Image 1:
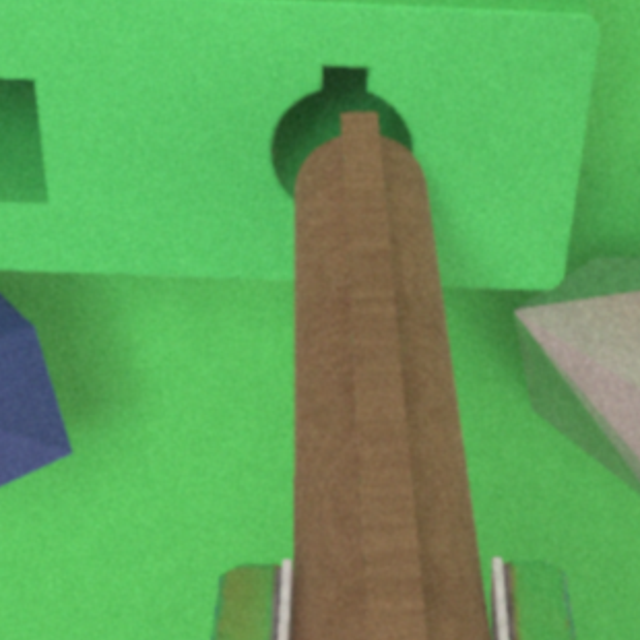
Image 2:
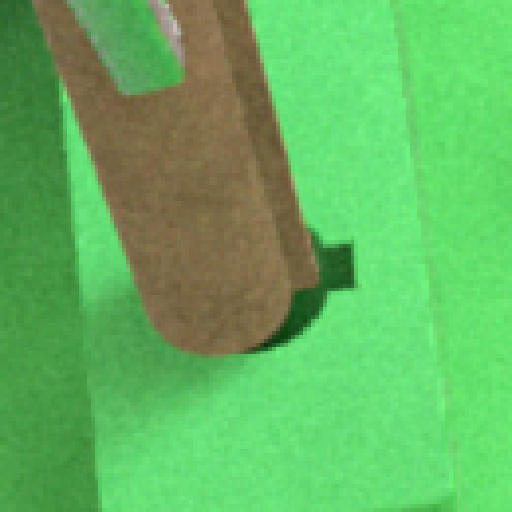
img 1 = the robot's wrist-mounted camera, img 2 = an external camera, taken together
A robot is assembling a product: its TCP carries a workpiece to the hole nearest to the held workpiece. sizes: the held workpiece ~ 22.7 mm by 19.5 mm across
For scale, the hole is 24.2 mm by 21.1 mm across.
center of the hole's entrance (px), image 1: [342, 155]
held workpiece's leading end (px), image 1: [361, 194]
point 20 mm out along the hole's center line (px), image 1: [340, 223]
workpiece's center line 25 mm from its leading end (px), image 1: [367, 285]
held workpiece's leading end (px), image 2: [217, 287]
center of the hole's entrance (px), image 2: [249, 278]
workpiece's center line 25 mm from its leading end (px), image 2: [190, 201]
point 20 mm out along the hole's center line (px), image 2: [228, 206]
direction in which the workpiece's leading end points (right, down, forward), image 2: [0.00, 0.35, 0.94]
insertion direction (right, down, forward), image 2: [0.00, 0.38, 0.93]
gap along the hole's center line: 4.5 mm
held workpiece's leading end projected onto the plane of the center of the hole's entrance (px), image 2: [222, 302]
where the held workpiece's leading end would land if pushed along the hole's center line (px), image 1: [361, 179]
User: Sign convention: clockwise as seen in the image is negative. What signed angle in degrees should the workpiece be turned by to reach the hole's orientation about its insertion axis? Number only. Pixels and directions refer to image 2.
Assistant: -4
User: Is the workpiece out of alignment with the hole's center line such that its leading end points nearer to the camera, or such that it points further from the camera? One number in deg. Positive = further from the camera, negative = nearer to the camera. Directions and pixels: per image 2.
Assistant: 2
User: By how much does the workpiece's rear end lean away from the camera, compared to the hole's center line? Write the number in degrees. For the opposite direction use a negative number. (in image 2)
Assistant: -2
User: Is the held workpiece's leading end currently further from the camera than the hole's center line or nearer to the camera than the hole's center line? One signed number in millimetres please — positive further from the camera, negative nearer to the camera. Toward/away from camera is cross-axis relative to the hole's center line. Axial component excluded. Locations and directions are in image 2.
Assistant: -2.3
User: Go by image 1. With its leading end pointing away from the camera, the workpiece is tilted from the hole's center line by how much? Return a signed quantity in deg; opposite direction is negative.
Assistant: 0
